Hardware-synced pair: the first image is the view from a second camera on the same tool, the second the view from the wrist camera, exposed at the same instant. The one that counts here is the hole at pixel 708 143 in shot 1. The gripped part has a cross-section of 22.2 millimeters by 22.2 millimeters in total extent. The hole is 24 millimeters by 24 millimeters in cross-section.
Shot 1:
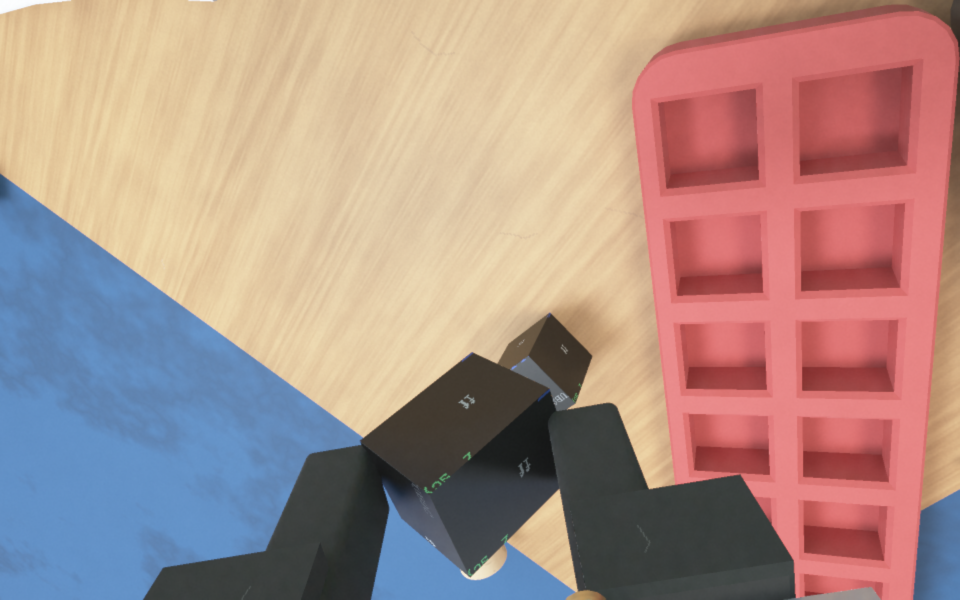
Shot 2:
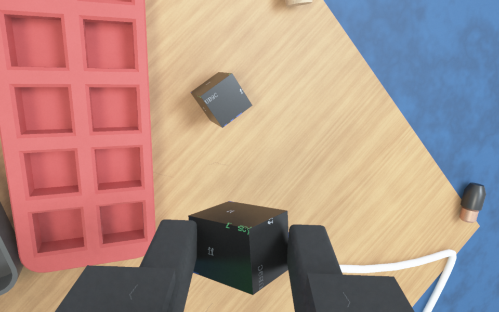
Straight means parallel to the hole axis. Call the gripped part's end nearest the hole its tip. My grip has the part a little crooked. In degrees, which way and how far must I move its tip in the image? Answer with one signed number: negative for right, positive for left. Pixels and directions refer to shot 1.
24°
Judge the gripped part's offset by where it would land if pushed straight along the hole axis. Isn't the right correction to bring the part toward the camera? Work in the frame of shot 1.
Yes
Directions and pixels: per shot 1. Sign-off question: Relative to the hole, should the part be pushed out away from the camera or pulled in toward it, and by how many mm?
In toward the camera, 39 mm
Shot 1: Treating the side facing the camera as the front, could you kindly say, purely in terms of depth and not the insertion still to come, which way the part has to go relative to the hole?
Toward the front
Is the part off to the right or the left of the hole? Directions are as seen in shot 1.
It's off to the left.
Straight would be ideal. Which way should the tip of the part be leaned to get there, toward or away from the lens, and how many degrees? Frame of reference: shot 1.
Away from the lens, 21°
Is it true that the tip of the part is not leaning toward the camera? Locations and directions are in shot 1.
No
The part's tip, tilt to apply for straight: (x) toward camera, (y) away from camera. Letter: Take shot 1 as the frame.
y
